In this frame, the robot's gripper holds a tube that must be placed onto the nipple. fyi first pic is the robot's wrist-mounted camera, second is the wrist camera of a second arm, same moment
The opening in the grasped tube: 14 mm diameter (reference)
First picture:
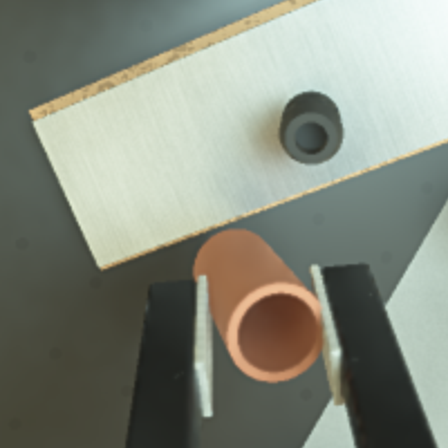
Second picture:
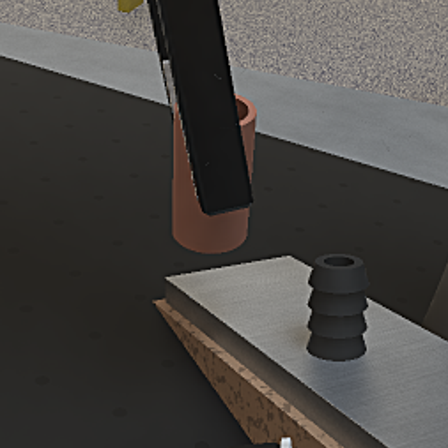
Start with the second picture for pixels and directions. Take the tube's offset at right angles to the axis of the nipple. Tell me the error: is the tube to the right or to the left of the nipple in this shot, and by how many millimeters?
To the left, 29 millimeters
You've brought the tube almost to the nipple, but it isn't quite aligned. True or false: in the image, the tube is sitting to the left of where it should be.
True
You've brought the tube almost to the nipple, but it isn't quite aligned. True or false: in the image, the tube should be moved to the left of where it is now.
False
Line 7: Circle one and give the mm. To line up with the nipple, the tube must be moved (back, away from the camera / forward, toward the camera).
Forward, toward the camera, 12 mm
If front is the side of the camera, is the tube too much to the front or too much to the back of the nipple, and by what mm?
Too much to the back, 12 mm.
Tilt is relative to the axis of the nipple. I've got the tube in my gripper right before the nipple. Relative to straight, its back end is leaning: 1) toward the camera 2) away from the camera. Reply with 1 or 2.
1
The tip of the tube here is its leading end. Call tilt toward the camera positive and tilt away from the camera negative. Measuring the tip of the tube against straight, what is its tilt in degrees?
-19°
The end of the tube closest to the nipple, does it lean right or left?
It leans left.
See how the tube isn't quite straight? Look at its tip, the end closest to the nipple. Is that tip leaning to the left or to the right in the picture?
Left
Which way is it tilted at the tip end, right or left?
left
